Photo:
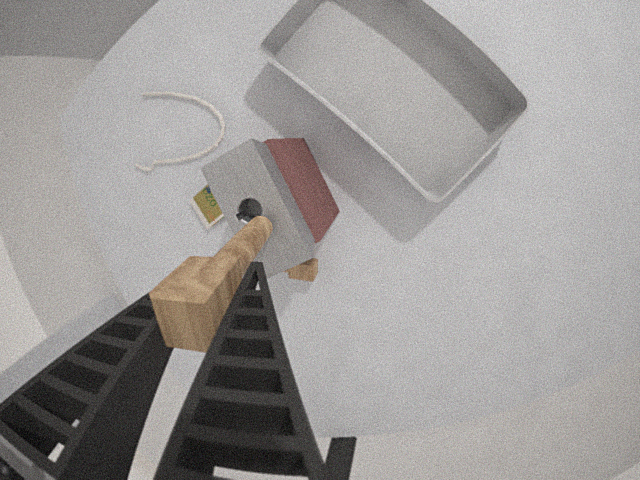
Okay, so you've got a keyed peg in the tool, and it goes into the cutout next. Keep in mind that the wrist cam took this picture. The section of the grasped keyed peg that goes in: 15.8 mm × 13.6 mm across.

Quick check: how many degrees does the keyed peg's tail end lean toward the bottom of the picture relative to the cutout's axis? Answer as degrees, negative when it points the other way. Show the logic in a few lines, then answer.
Tip at (260, 227)
50 mm back along its center line: (232, 263)
If it were straight, that would be at (234, 253)
The difference has a component of 10.0 px toward the bottom of the picture
At about 2.37 px/mm, that's 10.0 / 2.37 = 4.2 mm
Its tail end leans asin(4.2 / 50) = 5° that way, so its tip points toward the top of the picture
=> 5

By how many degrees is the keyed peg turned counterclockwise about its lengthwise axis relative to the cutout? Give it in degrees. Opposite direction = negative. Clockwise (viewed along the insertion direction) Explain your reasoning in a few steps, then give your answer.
Across its tip, its midline runs from (247, 227) to (274, 227)
Matched to the cutout, that would run from (249, 233) to (272, 221)
So it's rolled about 26° clockwise
=> -26

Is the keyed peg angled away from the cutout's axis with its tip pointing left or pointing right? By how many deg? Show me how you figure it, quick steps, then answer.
Tip at (260, 227)
50 mm back along its center line: (232, 263)
If it were straight, that would be at (234, 253)
The difference has a component of 3.2 px left
At about 2.31 px/mm, that's 3.2 / 2.31 = 1.4 mm
Its tail end leans asin(1.4 / 50) = 2° that way, so its tip points right
=> right, 2°

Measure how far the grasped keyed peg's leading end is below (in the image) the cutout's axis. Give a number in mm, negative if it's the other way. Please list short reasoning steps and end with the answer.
Tip at (260, 227), cutout at (249, 210)
Gap along the axis ≈ 2.9 mm
Pushed straight in, it lands at (262, 226)
Its miss has a component of 15.7 px toward the bottom of the picture
Scale that way ≈ 1.71 px/mm
Offset = 15.7 / 1.71 = 9.2 mm
=> 9.2

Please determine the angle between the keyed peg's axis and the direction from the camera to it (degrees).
22°

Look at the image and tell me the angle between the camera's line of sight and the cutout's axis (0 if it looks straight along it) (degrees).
17°
